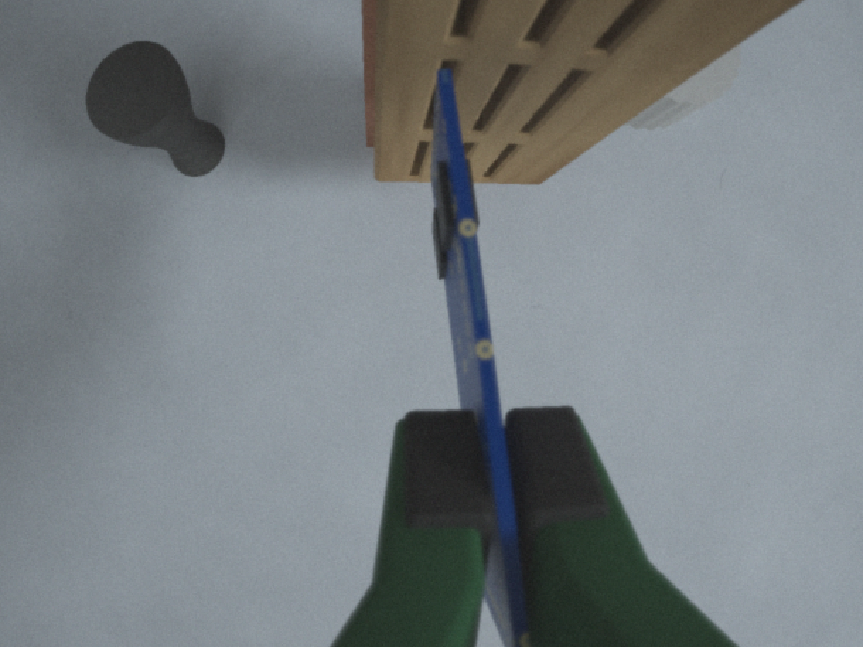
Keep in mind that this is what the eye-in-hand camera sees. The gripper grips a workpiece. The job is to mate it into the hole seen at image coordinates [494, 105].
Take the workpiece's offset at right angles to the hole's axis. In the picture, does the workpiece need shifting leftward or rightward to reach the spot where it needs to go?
It needs shifting rightward.
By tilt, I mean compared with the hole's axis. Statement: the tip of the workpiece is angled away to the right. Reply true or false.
false
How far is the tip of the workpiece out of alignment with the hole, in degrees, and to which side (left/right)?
7 degrees, left
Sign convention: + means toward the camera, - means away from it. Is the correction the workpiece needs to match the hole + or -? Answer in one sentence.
The correction is -.
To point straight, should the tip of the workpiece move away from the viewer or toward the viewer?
toward
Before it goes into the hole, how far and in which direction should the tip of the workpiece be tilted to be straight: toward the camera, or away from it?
11° toward the camera
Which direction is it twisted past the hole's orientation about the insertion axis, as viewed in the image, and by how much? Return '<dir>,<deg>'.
counterclockwise,3
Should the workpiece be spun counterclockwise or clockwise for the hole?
Clockwise
